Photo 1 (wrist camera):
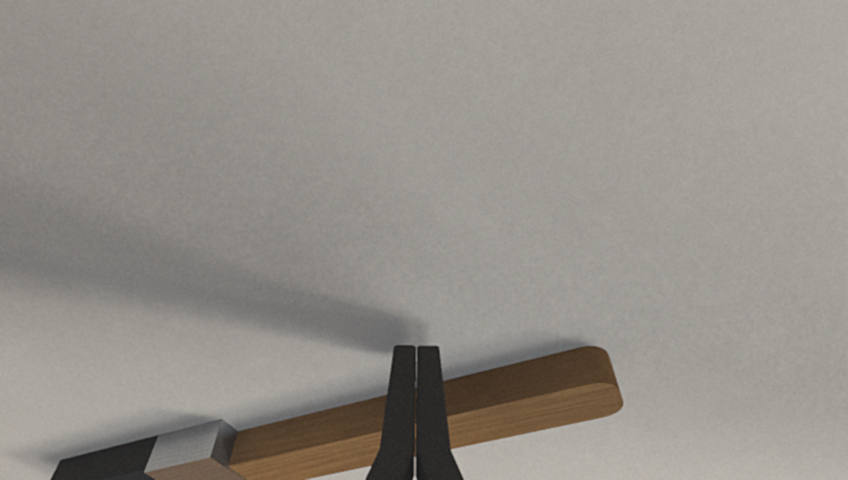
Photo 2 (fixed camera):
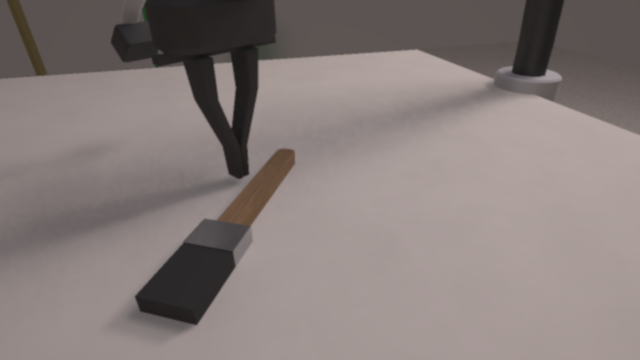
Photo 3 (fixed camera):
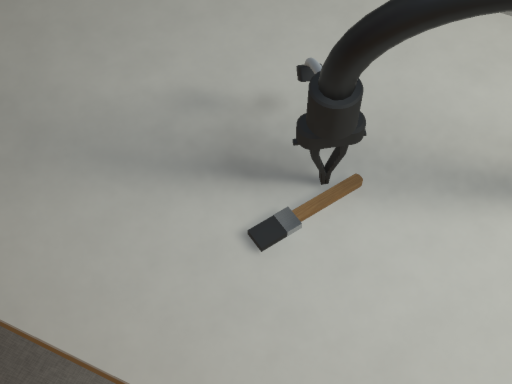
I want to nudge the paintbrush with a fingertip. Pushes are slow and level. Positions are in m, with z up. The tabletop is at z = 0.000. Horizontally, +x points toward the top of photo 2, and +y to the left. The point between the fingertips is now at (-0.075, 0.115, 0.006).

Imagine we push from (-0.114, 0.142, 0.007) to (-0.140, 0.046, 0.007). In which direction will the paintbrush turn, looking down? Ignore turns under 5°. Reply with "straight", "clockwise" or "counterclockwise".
clockwise
